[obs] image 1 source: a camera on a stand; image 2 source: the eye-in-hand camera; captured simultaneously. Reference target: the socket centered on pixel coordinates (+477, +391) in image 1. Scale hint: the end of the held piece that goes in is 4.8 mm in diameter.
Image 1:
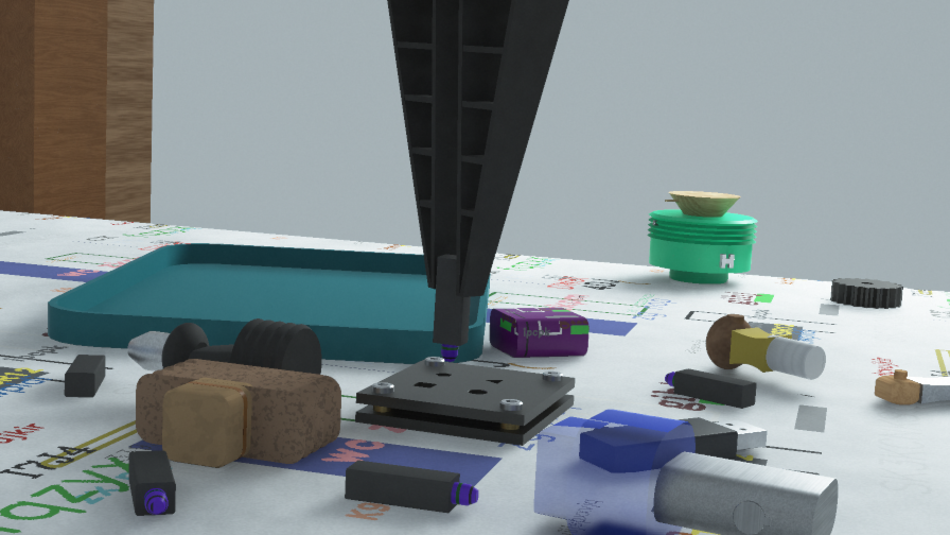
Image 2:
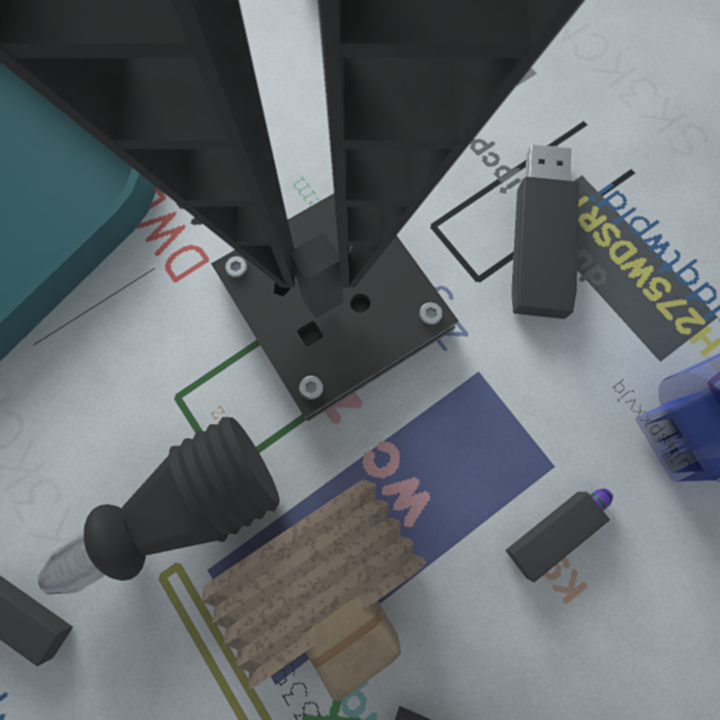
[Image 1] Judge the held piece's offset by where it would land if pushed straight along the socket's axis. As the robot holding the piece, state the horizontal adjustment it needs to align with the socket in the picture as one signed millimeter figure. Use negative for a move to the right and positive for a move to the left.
-8.5 mm
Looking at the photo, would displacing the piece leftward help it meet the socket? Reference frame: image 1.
No
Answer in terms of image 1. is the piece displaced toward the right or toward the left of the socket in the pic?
toward the left
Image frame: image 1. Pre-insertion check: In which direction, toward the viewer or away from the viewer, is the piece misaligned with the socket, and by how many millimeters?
Away from the viewer, 5.0 mm
